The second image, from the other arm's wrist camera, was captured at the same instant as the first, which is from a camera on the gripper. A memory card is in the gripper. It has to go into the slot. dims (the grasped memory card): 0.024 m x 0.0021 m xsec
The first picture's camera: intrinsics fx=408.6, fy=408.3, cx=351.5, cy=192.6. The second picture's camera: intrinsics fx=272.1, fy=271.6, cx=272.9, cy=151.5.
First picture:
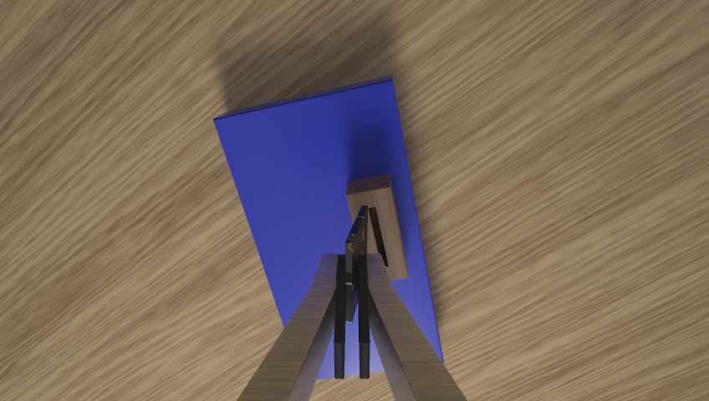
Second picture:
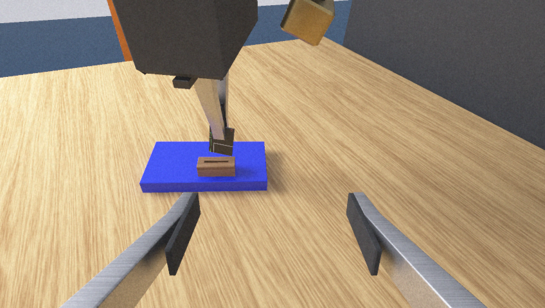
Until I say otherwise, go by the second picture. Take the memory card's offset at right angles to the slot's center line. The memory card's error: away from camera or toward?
Away from the camera.
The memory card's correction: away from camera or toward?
Toward the camera.
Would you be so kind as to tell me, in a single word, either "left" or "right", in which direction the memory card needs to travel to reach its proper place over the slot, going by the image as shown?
left
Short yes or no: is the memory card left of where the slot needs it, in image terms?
No
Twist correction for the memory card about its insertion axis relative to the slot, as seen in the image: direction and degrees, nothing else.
counterclockwise 13°
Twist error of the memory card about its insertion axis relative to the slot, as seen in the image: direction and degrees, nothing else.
clockwise 13°
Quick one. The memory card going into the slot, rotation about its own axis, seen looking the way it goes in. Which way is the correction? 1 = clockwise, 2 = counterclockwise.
2
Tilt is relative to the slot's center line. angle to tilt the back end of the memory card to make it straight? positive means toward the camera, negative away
+4°
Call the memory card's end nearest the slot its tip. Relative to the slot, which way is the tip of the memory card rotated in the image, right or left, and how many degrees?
Left, 7 degrees
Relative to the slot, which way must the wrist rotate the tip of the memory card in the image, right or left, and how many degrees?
Right, 7 degrees
